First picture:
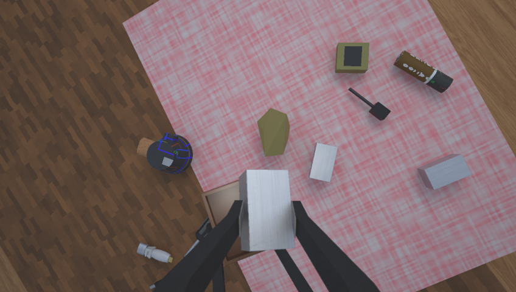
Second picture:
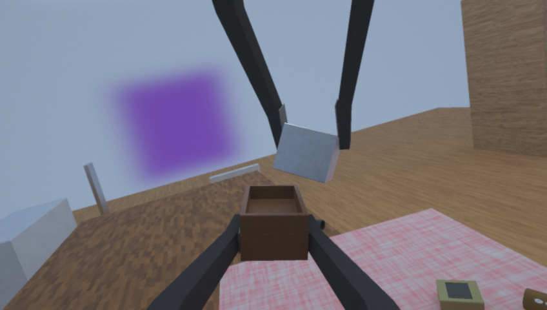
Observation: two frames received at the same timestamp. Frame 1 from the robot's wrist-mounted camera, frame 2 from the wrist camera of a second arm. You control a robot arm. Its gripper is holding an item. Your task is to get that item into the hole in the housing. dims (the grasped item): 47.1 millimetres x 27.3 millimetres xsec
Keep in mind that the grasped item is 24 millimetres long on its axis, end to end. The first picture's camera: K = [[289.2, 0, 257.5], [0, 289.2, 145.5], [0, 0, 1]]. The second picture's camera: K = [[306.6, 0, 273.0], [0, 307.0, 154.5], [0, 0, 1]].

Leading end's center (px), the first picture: (259, 211)
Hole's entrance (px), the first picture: (235, 221)
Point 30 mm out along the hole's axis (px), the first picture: (234, 229)
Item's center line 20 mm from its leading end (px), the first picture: (268, 208)
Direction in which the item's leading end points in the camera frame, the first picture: [-0.26, 0.30, 0.92]
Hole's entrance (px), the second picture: (272, 197)
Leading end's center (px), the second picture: (305, 174)
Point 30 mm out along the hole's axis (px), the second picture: (272, 145)
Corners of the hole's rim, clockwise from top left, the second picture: (249, 186), (293, 185), (303, 212), (245, 213)
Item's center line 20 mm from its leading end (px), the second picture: (314, 140)
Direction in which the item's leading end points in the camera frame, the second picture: [-0.26, 0.97, 0.03]
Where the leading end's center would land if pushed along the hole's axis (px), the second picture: (305, 196)
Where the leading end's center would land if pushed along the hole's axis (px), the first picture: (258, 209)
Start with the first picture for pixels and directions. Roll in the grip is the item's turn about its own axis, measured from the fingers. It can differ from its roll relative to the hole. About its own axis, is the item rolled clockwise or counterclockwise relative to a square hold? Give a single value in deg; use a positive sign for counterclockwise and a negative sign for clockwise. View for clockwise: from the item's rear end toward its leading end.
4
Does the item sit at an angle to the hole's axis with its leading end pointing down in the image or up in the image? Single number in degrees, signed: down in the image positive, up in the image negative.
12
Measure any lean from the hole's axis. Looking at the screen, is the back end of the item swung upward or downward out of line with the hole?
upward
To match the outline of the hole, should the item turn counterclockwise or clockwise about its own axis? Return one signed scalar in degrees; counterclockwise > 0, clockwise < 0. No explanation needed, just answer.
18
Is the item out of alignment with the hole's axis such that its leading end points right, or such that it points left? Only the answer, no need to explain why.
Left
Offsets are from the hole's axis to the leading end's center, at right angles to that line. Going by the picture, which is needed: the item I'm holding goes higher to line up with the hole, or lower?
lower
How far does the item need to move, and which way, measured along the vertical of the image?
8.4 mm toward the bottom
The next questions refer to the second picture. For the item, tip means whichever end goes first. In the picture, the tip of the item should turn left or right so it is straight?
right
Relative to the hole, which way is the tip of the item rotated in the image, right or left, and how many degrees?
Left, 15 degrees
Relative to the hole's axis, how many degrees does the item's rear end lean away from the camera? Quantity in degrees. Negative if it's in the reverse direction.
9
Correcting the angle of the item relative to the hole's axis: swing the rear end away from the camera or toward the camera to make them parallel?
Toward
